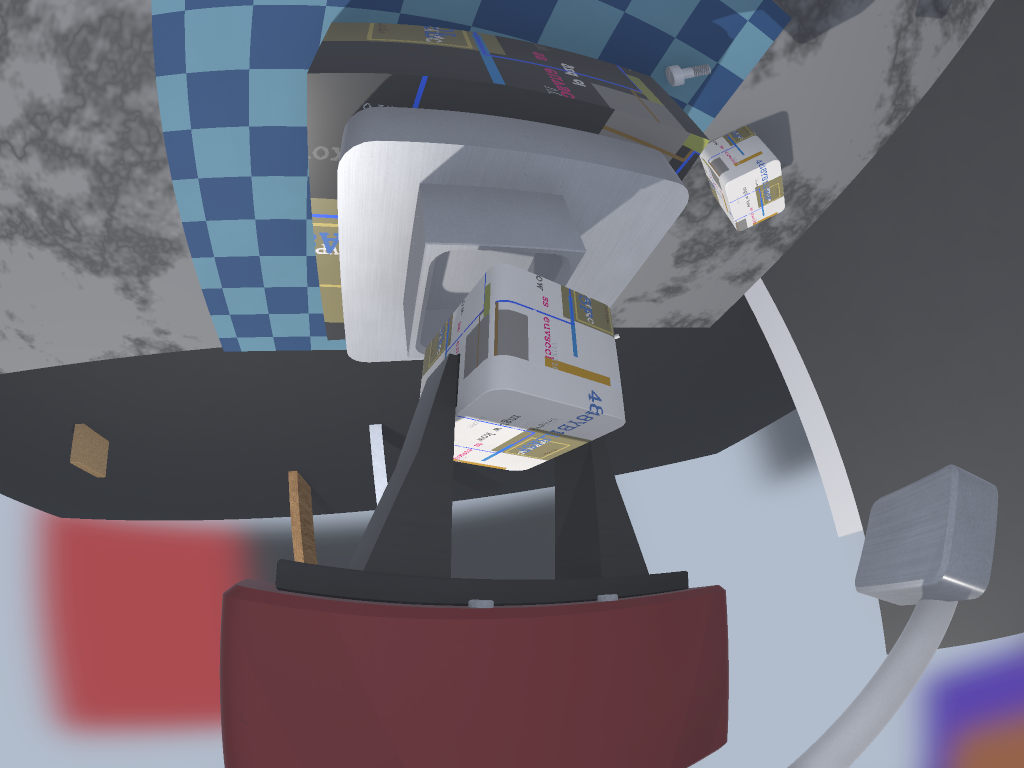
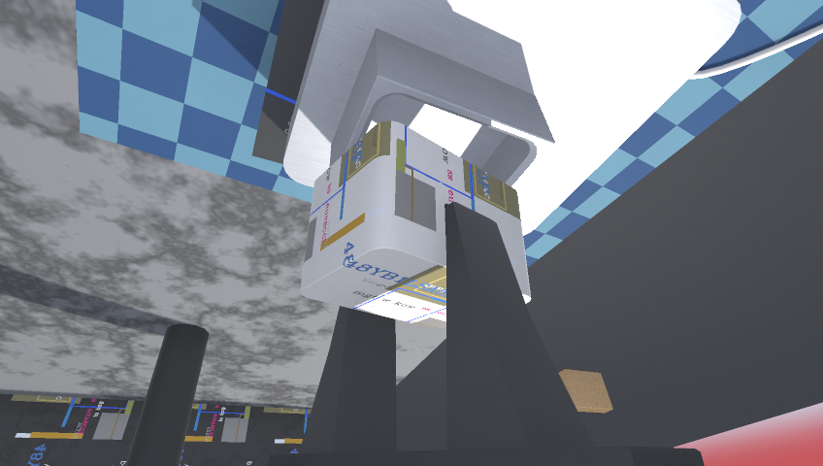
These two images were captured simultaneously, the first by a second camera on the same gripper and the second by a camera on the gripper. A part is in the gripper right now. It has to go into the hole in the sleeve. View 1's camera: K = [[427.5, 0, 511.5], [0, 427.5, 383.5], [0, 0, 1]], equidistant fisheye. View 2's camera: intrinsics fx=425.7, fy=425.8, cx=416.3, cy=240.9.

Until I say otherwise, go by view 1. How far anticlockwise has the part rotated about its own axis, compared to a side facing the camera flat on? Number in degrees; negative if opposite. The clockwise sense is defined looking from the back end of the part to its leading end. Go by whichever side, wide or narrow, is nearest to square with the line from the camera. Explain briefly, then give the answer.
Across its leading end, its midline runs from [452, 313] to [563, 350]
Square to the camera, that would run from [447, 333] to [575, 333]
So it's rolled about 31° clockwise
=> -31
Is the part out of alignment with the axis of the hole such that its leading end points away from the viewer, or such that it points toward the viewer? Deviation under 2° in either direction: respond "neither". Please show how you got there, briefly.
If it were straight, the part would be seen about 59° from end-on
It's seen about 56° from end-on
Its back end leans 59 - 56 = 3° toward the viewer, so its leading end points away from the viewer
=> away
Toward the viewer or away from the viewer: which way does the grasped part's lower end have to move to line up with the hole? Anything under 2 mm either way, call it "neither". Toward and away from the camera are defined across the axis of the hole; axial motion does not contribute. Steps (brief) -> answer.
View 1: leading end at [511, 332], hole at [486, 310]
View 2: leading end at [417, 190], hole at [437, 169]
Let g be the gap along the axis, d the offset away from view 1's camera, and s the offset to the right in view 1
s ≈ 6.4 mm
In view 1 it looks 8.6 mm out along the axis: 0.82 g + 0.57 d - 0.01 s = 8.6
In view 2 it looks -7.2 mm across the axis (right is positive): 0.98 d + 0.22 s = -7.2
Solving: g = 16.7 mm, d = -8.8 mm
=> away
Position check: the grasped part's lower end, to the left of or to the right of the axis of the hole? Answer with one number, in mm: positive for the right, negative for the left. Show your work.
Leading end at [511, 332], hole at [486, 310]
Gap along the axis ≈ 16.5 mm
Pushed straight in, it lands at [501, 291]
Its miss has a component of 18.7 px to the right
Scale that way ≈ 2.91 px/mm
Offset = 18.7 / 2.91 = 6.4 mm
=> +6.4
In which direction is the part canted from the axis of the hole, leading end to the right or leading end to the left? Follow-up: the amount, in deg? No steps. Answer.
right, 11°
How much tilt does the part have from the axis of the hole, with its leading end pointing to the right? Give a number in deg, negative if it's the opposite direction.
+11
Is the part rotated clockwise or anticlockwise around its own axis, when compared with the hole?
clockwise
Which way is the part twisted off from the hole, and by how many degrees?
Clockwise, 15°
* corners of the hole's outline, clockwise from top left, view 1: [438, 253], [570, 259], [519, 349], [419, 353]
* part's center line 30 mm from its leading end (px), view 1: [511, 421]
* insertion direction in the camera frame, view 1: [-0.20, -0.89, 0.41]
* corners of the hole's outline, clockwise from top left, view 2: [385, 93], [538, 148], [474, 223], [342, 189]
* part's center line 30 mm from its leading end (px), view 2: [417, 278]
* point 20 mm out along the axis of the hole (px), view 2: [444, 211]
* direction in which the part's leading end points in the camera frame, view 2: [0.00, -0.89, 0.46]
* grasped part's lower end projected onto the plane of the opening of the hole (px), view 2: [414, 155]
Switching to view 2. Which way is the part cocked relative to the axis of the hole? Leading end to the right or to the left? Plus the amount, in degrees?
right, 6°
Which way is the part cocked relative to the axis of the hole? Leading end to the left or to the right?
right
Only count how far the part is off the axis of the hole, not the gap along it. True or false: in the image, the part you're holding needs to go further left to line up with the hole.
False
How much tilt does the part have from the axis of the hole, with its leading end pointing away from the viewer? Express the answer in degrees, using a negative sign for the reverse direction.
-10
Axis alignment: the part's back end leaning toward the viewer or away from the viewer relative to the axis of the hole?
away
